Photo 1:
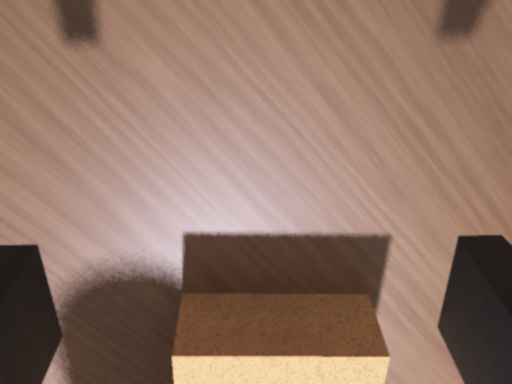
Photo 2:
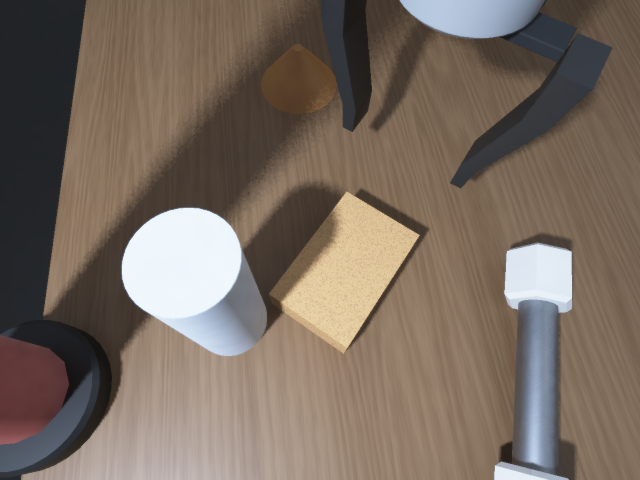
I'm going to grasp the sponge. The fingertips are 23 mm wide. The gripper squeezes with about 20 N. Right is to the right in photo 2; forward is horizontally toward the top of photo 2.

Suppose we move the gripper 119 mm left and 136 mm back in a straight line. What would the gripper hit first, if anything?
The plastic cylinder
